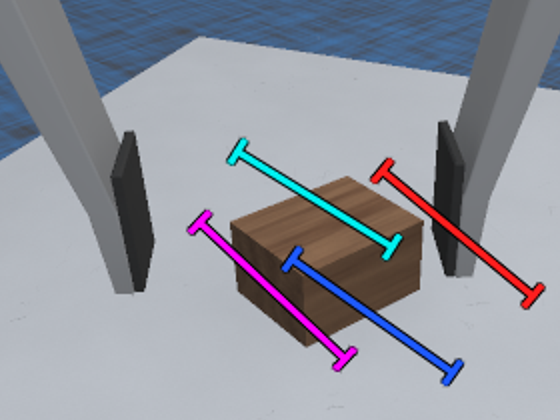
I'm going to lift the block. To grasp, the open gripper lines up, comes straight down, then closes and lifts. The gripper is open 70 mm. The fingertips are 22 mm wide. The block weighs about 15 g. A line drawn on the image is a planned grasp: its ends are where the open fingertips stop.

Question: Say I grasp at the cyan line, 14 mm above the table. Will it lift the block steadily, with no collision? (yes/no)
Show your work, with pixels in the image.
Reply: Open fingertips: (237, 151) and (392, 247)
Way in: a finger hits the block at (417, 219).
Answer: no
